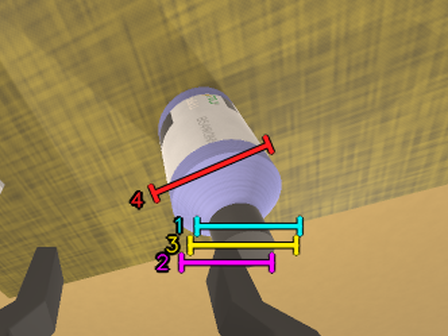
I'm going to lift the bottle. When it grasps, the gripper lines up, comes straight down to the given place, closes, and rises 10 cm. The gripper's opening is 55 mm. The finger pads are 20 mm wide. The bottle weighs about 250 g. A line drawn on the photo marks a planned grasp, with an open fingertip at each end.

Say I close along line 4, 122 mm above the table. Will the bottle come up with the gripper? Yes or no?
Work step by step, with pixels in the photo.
Open fingertips: (153, 193) and (268, 144)
Way in: clear.
Between the pads: nothing. They close 17 mm to the side of it.
Answer: No
